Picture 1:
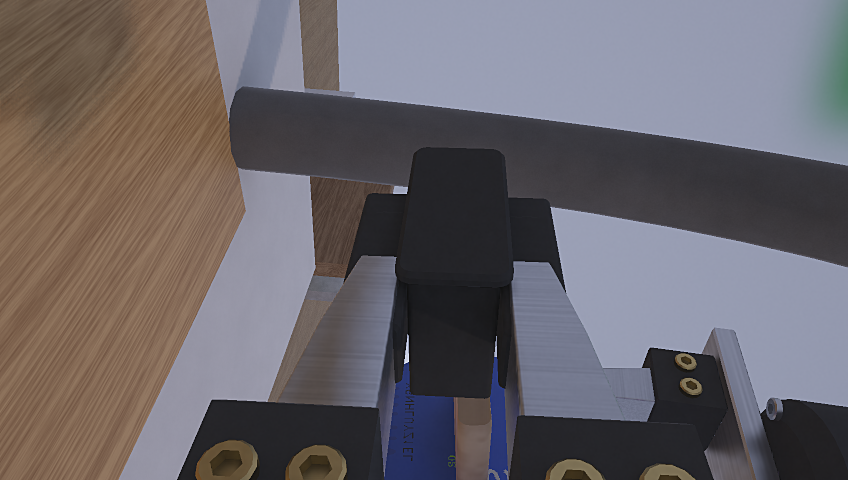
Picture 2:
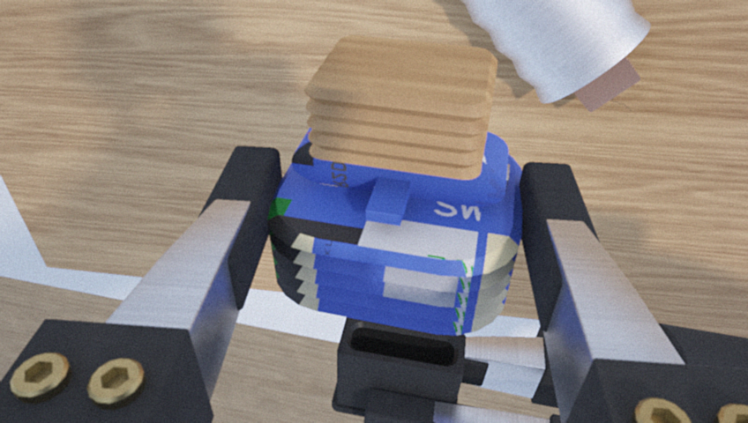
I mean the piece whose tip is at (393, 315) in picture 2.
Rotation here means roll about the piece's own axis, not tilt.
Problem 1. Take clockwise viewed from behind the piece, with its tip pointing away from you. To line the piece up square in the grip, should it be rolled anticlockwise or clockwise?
anticlockwise

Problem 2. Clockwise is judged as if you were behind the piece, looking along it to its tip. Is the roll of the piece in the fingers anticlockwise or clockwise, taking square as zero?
clockwise
